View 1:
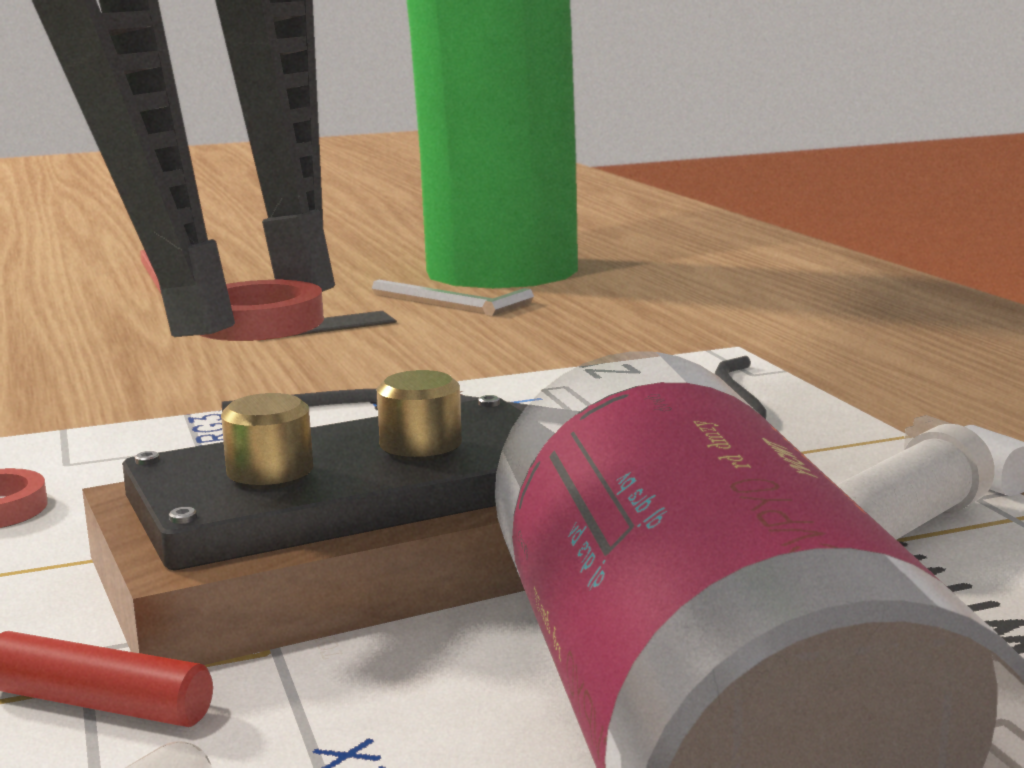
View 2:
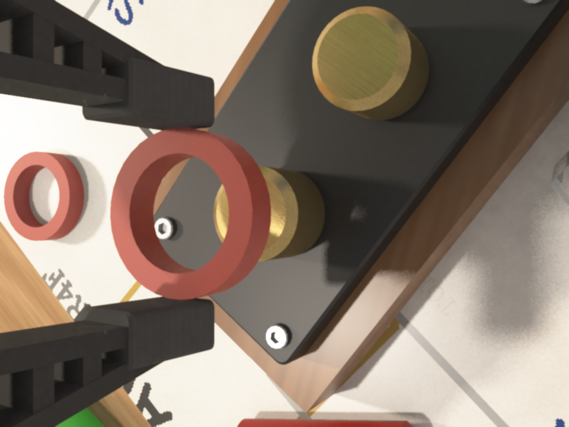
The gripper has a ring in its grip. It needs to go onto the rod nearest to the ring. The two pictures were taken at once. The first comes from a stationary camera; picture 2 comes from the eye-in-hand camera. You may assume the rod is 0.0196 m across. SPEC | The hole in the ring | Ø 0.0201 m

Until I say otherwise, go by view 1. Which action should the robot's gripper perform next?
It's lined up and straight, so guide it straight on.

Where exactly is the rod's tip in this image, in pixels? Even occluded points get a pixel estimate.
(264, 403)

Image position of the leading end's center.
(258, 324)

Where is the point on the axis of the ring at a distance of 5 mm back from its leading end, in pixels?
(256, 301)

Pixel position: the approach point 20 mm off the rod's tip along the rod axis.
(257, 317)

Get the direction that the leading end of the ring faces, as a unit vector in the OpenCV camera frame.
[0.03, 0.95, 0.30]

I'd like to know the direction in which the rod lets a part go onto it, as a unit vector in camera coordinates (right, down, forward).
[0.02, 0.95, 0.31]

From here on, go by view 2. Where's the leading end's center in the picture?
(199, 213)

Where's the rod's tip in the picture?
(250, 213)

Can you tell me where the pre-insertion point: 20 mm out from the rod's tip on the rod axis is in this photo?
(194, 213)

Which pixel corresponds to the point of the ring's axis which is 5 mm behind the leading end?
(183, 213)

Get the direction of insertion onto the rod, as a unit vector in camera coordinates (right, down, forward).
[0.44, 0.00, 0.90]

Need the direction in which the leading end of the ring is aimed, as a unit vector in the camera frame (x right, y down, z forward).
[0.44, 0.00, 0.90]

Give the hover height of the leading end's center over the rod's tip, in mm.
18 mm

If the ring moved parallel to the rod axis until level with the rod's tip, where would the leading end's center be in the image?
(250, 213)

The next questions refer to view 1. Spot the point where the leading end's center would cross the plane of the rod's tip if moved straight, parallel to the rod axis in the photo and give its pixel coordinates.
(265, 403)
